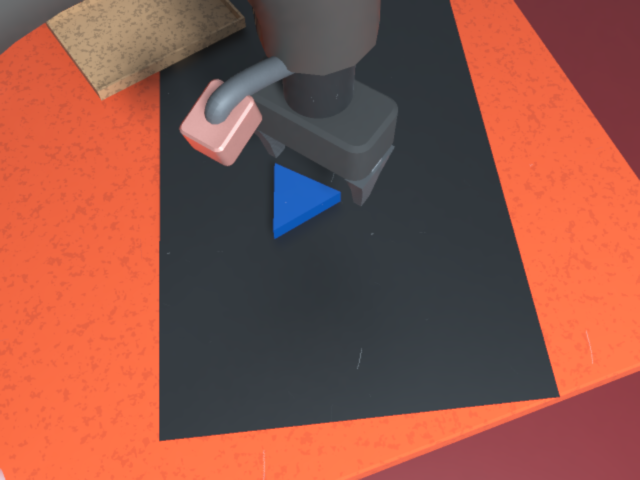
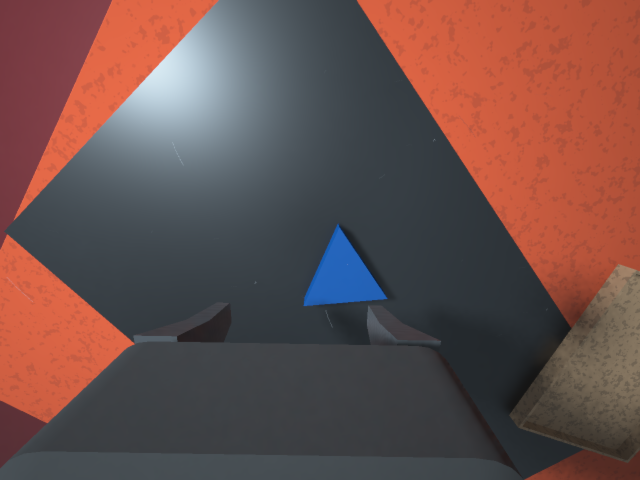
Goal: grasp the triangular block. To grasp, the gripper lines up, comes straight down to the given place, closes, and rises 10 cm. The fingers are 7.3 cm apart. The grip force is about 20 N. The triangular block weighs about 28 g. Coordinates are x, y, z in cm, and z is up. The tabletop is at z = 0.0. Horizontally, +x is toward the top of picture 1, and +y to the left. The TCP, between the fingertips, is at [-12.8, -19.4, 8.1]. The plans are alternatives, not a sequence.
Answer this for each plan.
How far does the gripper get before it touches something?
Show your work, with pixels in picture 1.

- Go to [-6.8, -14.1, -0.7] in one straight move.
Path of the gripper's tip: [318, 174] to [261, 174]
Height above the table: 8.1 cm to -0.7 cm
After 8.9 cm, a finger hits the triangular block at [309, 200].
Answer: About 8.9 cm

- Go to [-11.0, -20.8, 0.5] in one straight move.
Path of the gripper's tip: [318, 174] to [334, 205]
Height above the table: 8.1 cm to 0.5 cm
After 7.0 cm, a finger hits the triangular block at [296, 175].
Answer: About 7.0 cm

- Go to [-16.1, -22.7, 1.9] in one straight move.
Path of the gripper's tip: [318, 174] to [358, 249]
Height above the table: 8.1 cm to 1.9 cm
Nothing is in the way.
Answer: All the way

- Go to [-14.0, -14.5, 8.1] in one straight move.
Path of the gripper's tip: [318, 174] to [255, 187]
Height above the table: 8.1 cm to 8.1 cm
Nothing is in the way.
Answer: All the way

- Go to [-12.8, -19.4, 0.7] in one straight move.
Path of the gripper's tip: [318, 174] to [318, 222]
Height above the table: 8.1 cm to 0.7 cm
After 6.7 cm, a finger hits the triangular block at [282, 190].
Answer: About 6.7 cm
